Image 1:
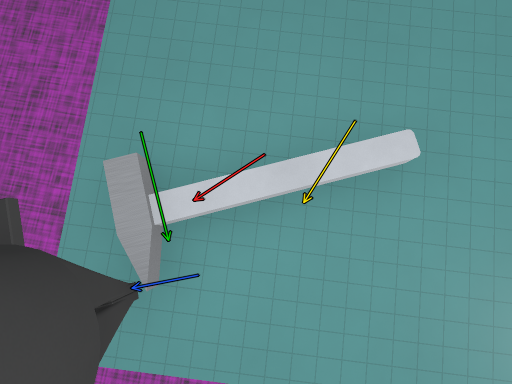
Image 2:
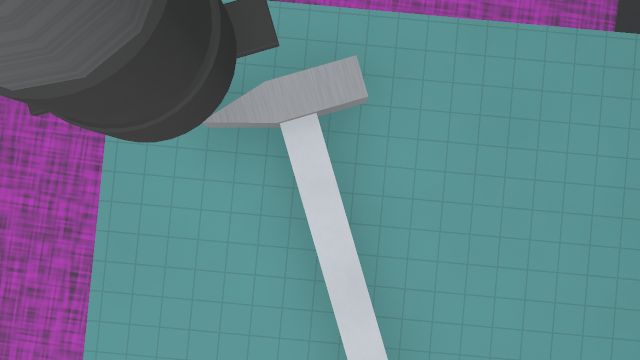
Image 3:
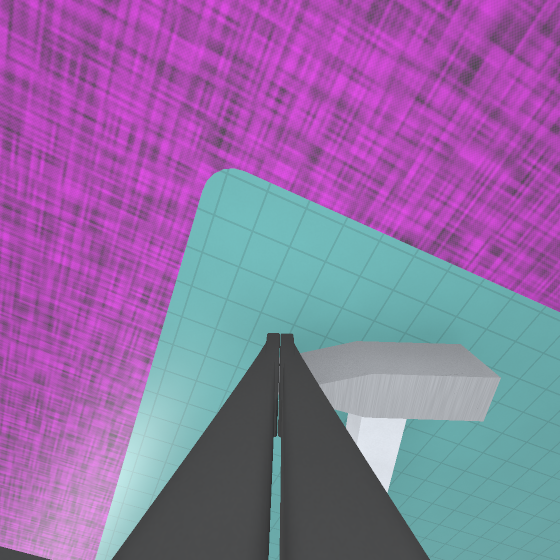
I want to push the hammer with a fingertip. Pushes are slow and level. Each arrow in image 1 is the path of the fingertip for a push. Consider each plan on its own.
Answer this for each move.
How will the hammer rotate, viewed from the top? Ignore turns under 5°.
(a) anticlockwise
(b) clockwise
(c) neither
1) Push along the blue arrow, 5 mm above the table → b
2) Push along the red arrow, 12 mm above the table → b
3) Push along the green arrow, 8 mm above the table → c
